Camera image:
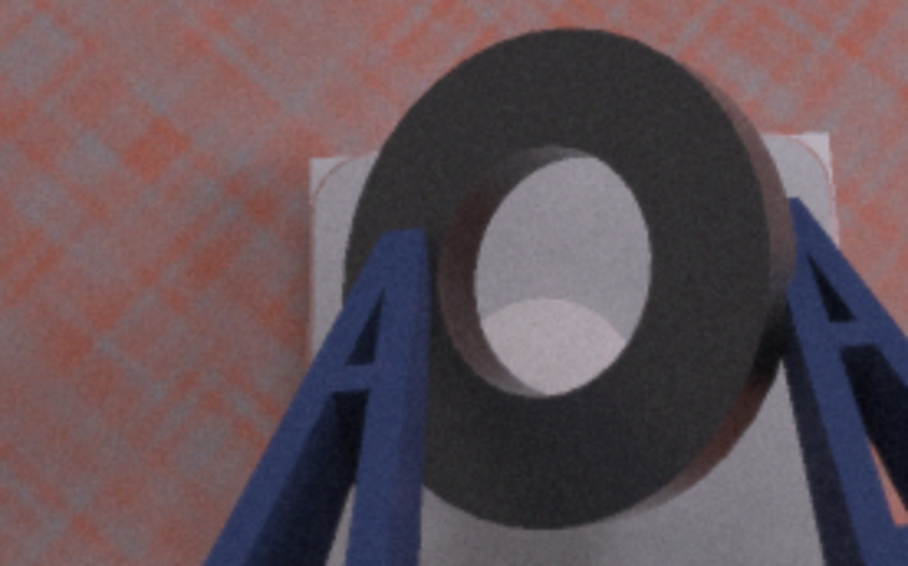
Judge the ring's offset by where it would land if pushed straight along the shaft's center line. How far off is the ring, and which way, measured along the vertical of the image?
11.0 mm toward the top
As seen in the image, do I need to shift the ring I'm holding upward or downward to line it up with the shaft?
downward
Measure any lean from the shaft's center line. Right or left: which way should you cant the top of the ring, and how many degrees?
Right, 28.8 degrees
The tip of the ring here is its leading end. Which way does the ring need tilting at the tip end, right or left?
Left
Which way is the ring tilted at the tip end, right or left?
Right
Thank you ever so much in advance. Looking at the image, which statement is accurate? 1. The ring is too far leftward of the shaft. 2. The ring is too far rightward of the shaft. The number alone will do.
2
